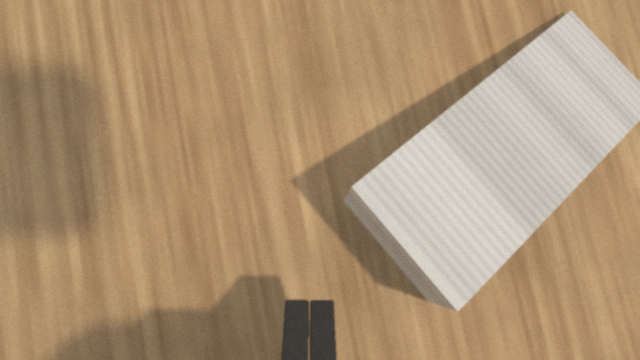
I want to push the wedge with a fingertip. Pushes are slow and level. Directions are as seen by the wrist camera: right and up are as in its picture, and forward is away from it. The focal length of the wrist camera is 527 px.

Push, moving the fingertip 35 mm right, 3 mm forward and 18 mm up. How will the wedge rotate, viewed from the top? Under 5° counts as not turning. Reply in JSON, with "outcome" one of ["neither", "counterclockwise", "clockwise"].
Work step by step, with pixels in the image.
The push goes from (309, 321) to (459, 243).
In the image, it goes mostly right.
The center of mass is at (481, 172). Projected to the push's height, it's at (496, 164).
The push's line passes below the center of mass.
Pushing right, below the center of mass, turns it counterclockwise.
Answer: {"outcome": "counterclockwise"}

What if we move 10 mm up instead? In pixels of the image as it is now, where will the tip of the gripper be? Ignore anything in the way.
(309, 278)
